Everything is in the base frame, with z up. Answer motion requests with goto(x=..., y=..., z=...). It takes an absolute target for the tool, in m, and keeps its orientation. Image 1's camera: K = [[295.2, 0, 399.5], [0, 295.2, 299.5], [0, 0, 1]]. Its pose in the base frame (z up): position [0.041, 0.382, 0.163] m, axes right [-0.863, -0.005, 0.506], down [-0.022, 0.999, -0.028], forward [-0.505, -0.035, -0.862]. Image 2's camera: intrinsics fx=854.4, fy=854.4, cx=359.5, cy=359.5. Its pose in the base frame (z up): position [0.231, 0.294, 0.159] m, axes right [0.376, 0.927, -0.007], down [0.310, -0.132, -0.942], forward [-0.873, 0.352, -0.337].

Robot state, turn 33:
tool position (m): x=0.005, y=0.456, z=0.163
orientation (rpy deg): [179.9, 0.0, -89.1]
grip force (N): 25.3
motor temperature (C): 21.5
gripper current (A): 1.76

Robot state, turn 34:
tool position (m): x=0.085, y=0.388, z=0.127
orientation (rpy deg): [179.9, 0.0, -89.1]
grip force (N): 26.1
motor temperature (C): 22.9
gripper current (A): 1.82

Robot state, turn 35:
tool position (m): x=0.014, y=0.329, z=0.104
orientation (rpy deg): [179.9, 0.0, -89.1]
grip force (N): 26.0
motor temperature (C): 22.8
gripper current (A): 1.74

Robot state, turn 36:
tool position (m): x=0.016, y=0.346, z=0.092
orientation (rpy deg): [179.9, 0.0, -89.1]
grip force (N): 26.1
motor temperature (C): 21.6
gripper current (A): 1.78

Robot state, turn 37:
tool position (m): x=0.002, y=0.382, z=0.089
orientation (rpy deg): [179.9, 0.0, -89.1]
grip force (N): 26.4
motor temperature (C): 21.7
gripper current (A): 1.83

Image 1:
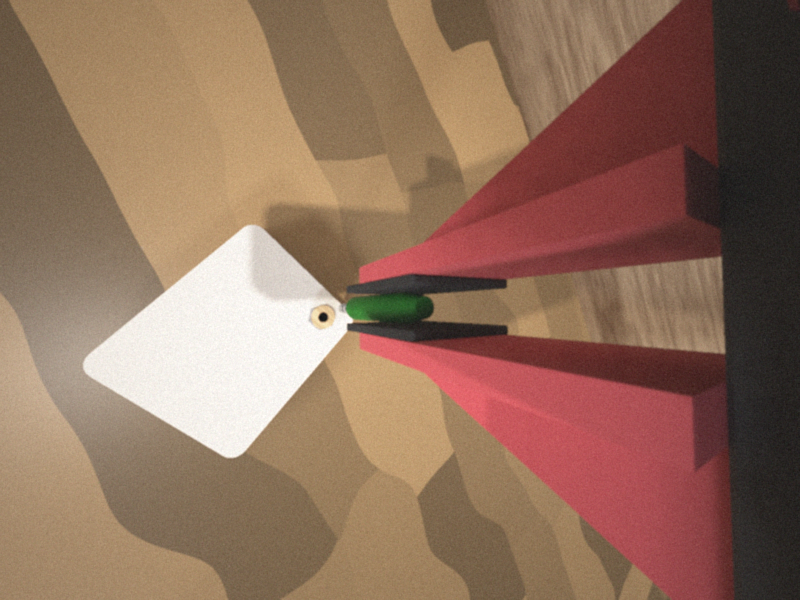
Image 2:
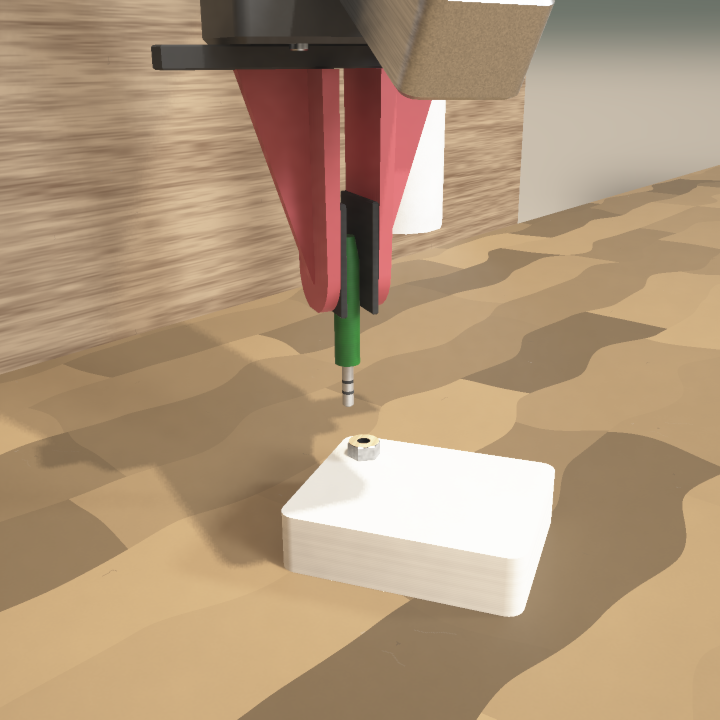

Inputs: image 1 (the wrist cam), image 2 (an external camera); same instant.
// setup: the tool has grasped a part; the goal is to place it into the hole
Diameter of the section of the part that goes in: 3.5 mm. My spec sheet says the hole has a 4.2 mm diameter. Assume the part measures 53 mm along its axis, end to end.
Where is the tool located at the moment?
x=0.002, y=0.382, z=0.089
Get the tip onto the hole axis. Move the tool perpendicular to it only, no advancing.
goto(x=0.006, y=0.385, z=0.089)
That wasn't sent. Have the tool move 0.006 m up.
goto(x=0.002, y=0.382, z=0.095)
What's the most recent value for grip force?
26.4 N
